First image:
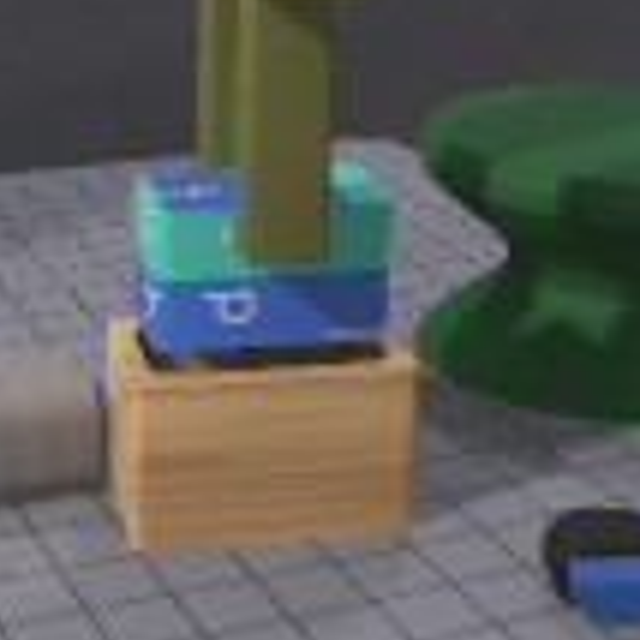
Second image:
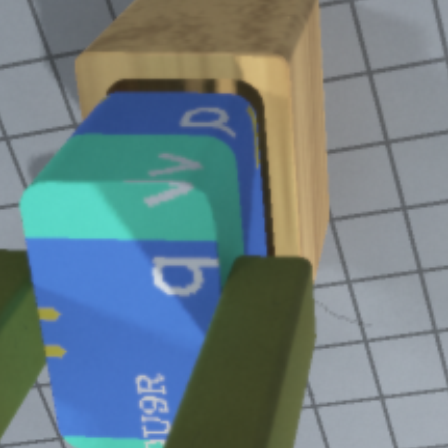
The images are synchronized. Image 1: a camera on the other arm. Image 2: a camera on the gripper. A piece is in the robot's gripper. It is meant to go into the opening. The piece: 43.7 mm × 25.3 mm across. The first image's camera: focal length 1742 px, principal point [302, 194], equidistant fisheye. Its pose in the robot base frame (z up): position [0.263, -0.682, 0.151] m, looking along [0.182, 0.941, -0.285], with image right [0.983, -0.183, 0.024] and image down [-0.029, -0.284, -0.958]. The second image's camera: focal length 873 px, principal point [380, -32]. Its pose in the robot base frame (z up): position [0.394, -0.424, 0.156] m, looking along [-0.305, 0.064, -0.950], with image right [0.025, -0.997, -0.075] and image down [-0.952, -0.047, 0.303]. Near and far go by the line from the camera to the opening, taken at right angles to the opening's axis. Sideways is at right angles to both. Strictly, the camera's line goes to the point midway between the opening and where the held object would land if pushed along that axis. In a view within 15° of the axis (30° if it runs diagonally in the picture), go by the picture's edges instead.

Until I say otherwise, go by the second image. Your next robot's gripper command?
It's lined up and straight, so guide it straight in.
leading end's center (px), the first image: [259, 322]
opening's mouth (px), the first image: [259, 342]
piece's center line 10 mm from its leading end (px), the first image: [260, 270]
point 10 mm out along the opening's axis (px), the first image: [260, 291]
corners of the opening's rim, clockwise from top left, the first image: [130, 324], [356, 311], [393, 360], [151, 376]
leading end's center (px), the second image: [186, 214]
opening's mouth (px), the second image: [193, 200]
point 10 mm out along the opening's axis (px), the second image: [175, 236]
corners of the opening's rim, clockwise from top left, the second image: [101, 78], [262, 79], [279, 314], [132, 310]
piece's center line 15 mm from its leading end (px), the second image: [157, 274]
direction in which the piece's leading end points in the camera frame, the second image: [0.07, -0.30, 0.95]
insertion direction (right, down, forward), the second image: [0.07, -0.30, 0.95]
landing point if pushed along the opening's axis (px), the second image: [193, 201]
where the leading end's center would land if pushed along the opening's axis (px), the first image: [259, 342]
